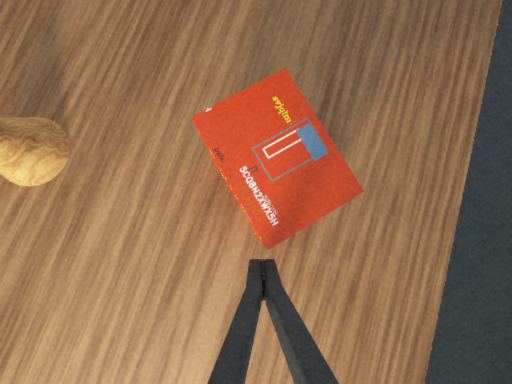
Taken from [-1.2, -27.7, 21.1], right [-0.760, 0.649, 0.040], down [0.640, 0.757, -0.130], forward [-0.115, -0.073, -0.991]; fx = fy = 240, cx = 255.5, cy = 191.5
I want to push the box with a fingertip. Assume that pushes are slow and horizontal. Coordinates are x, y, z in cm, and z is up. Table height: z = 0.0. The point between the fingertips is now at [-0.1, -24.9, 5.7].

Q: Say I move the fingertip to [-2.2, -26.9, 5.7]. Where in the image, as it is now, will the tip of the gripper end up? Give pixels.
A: [266, 223]

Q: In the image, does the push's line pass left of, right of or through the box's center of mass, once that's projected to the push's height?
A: Through it

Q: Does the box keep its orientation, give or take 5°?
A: Yes

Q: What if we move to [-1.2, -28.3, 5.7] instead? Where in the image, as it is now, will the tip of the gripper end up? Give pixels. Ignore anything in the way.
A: [239, 216]

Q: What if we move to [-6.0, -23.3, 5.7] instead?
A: [346, 227]

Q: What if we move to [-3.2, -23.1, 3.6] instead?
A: [308, 255]
